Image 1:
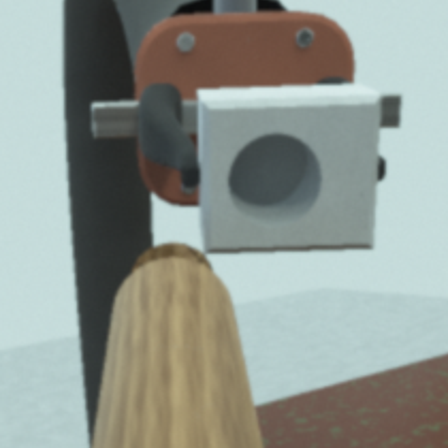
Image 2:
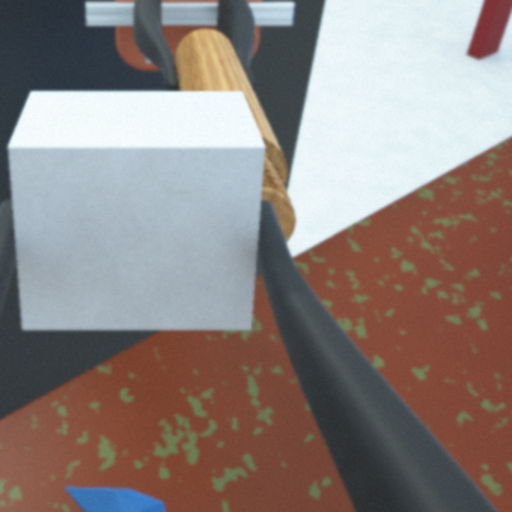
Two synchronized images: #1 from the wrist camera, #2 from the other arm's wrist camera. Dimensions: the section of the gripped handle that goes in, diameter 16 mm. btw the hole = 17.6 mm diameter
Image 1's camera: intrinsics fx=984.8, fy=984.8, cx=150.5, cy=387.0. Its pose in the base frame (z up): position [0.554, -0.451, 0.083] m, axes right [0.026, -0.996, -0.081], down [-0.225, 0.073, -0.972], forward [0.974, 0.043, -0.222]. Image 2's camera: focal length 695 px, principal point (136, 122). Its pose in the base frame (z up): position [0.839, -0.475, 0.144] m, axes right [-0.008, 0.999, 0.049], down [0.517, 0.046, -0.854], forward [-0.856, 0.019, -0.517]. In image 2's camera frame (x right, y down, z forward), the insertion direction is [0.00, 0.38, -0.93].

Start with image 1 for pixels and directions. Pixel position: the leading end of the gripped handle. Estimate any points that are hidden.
(172, 282)

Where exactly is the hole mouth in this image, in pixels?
(274, 181)

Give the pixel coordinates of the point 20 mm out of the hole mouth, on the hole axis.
(287, 202)

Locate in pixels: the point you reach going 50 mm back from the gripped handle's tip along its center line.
(175, 382)

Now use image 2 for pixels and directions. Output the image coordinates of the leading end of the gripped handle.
(256, 224)

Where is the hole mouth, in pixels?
(154, 173)

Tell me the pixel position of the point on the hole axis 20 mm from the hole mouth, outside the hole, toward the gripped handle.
(151, 127)

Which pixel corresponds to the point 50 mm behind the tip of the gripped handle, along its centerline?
(225, 124)

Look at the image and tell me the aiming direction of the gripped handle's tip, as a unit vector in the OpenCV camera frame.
[0.00, 0.38, -0.93]

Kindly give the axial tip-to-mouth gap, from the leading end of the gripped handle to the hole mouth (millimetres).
11 mm

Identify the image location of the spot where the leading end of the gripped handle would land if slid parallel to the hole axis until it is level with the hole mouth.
(266, 255)

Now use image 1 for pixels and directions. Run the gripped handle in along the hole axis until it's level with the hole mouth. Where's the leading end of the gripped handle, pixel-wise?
(172, 267)

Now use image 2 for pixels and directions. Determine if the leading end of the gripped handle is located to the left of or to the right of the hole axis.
Right

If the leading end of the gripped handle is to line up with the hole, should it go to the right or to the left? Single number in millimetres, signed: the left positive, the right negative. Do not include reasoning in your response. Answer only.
16

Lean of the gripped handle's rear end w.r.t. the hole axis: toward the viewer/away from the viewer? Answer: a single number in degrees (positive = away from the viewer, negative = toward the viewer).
0

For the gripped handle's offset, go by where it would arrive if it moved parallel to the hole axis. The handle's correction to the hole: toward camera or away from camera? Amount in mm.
Toward camera, 20 mm.

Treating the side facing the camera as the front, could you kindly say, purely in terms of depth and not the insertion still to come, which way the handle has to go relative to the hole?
Toward the front
